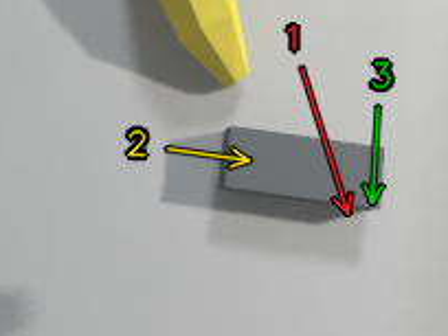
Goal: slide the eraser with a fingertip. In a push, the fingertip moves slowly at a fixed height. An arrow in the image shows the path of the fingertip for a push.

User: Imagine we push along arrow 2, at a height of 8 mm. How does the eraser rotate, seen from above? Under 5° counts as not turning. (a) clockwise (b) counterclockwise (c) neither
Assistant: c
